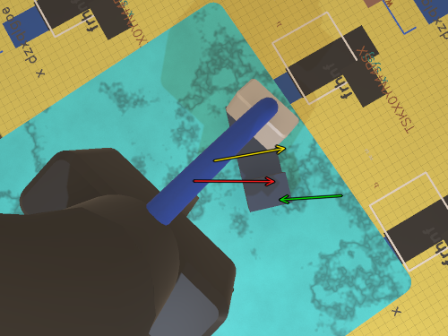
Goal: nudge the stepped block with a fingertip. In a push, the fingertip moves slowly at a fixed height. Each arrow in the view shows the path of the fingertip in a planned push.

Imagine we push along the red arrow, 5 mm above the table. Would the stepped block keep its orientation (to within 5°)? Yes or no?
No
